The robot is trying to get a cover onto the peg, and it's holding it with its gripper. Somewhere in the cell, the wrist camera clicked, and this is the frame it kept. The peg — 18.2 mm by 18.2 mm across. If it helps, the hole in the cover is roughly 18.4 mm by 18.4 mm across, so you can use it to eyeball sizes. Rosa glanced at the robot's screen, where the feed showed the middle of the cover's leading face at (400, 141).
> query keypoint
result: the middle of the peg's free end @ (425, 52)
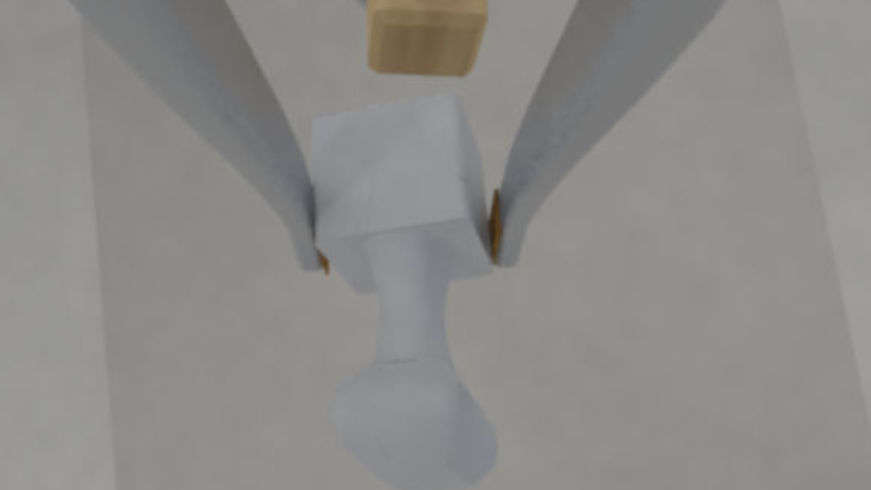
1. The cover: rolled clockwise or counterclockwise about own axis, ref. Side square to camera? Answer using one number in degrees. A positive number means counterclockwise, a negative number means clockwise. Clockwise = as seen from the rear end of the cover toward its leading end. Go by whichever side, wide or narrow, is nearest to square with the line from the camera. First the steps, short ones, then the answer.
Across its leading end, its midline runs from (331, 153) to (471, 128)
Square to the camera, that would run from (328, 146) to (472, 136)
So it's rolled about 12° counterclockwise
So: 12

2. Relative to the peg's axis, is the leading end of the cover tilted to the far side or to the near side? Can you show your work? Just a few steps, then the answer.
If it were straight, the cover would be seen about 63° from end-on
It's seen about 60° from end-on
Its rear end leans 63 - 60 = 3° to the near side, so its leading end points to the far side
So: far side

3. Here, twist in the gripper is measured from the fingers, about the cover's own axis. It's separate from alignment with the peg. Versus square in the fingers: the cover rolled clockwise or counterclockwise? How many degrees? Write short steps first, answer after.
Across its leading end, its midline runs from (331, 153) to (471, 128)
Square in the fingers, that would run from (328, 145) to (472, 136)
So it's rolled about 13° counterclockwise
So: counterclockwise, 13 deg

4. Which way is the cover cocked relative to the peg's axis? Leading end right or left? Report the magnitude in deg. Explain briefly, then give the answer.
Leading end at (400, 141)
50 mm back along its center line: (422, 444)
If it were straight, that would be at (405, 448)
The difference has a component of 17.6 px right
At about 6.83 px/mm, that's 17.6 / 6.83 = 2.6 mm
Its rear end leans asin(2.6 / 50) = 3° that way, so its leading end points left
So: left, 3 deg

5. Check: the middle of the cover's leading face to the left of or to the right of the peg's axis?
left

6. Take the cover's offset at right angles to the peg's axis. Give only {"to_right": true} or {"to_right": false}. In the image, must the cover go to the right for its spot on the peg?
{"to_right": true}

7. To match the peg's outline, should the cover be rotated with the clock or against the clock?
with

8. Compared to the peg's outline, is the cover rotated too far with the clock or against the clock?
against

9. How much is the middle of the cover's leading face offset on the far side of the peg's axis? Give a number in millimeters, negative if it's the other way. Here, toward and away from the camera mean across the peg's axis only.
3.0

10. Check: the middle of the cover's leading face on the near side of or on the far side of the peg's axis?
far side
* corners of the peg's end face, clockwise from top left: (383, 24), (477, 28), (464, 77), (377, 73)
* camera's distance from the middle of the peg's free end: 16.6 cm
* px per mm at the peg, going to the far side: 3.3
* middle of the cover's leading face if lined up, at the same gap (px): (427, 132)
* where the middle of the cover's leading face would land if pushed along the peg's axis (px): (399, 62)
